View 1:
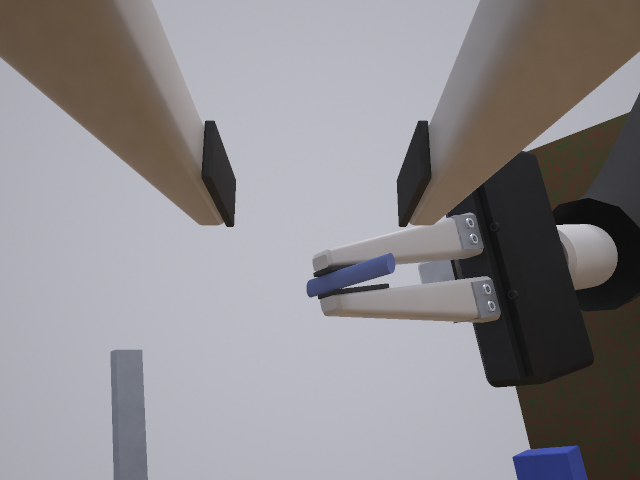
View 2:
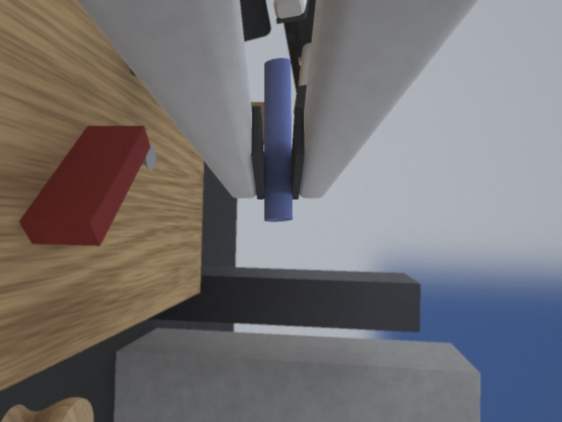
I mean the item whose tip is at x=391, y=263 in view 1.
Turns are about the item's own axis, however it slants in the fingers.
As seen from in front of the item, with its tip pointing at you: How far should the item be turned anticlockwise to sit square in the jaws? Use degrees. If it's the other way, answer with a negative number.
17.4

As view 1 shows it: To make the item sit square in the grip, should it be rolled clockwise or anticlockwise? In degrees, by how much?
anticlockwise, 17.4°

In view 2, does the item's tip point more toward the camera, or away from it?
away

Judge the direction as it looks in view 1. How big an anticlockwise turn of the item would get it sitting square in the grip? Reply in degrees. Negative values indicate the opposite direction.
17.4
